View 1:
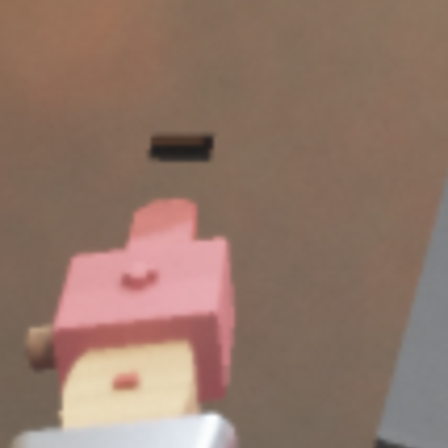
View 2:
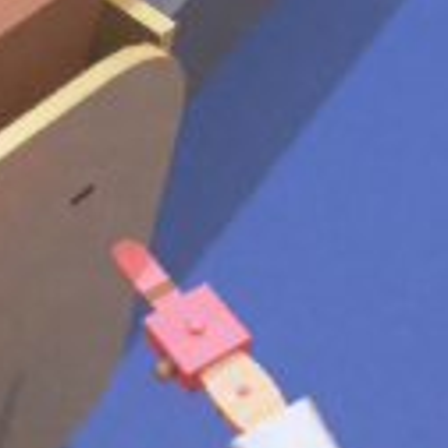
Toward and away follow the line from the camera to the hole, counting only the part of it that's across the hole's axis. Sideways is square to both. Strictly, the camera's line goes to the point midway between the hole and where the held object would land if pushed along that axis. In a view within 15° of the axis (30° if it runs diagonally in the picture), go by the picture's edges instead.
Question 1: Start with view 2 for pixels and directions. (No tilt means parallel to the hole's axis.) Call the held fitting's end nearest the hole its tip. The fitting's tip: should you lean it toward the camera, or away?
toward
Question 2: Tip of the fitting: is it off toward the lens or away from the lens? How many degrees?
Away from the lens, 9°
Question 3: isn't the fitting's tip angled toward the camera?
no
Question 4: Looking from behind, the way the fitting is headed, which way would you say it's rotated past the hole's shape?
Counterclockwise.
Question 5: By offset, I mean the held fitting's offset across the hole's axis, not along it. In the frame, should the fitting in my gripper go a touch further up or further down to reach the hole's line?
up
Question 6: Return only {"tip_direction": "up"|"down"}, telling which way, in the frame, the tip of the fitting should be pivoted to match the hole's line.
{"tip_direction": "down"}
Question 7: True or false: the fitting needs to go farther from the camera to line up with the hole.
True
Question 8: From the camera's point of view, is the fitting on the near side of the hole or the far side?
The near side.
